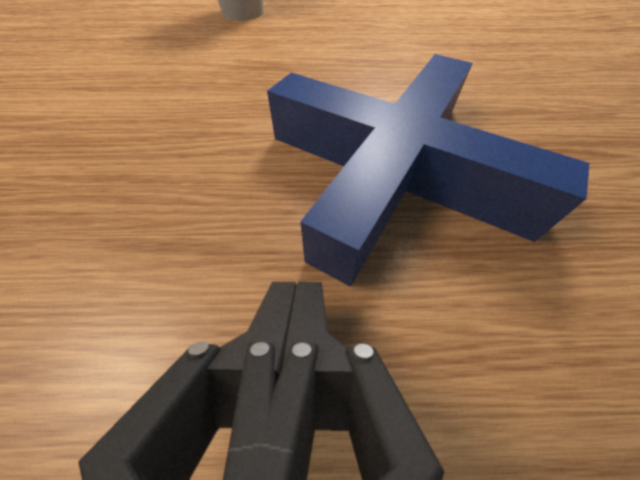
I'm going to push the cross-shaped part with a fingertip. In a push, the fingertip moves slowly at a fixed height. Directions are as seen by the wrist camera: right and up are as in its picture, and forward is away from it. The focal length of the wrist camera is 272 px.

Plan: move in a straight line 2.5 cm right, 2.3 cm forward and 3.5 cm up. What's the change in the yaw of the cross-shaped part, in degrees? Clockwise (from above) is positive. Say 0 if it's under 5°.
0
